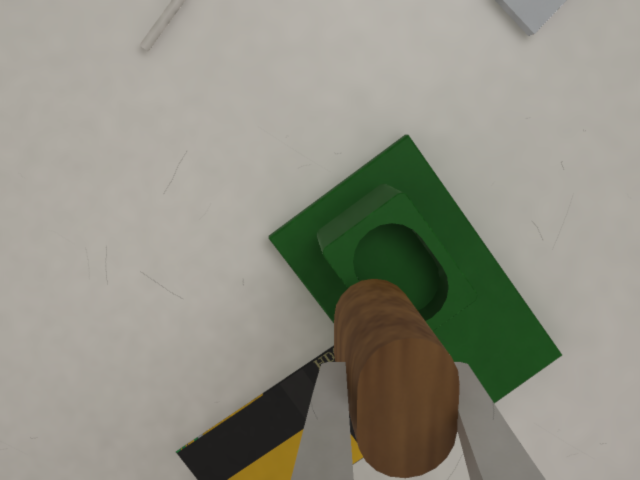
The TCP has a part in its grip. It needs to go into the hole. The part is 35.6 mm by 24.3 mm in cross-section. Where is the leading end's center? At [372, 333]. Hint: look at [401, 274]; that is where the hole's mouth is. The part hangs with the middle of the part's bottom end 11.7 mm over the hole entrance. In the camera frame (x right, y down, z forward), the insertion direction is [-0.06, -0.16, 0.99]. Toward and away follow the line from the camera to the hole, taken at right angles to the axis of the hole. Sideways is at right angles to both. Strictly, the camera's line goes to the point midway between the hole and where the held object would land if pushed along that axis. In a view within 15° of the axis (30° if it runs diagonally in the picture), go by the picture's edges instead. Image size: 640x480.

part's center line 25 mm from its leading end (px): [386, 364]
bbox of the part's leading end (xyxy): [334, 279, 411, 386]
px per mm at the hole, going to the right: 3.0
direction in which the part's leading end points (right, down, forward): [-0.08, -0.20, 0.98]
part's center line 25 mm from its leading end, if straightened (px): [384, 360]
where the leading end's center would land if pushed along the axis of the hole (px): [367, 323]
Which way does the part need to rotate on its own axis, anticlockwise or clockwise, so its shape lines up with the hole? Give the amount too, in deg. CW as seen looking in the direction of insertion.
anticlockwise, 36°
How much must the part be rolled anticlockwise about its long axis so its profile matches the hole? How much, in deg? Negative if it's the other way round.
36
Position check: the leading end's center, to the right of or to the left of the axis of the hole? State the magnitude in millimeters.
left, 17.7 mm
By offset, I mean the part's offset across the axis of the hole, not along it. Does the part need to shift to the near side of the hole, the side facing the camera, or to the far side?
near
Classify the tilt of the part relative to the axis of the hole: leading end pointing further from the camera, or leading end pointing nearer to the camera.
nearer
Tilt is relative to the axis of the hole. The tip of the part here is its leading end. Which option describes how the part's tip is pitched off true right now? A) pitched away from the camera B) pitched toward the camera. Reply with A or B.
B
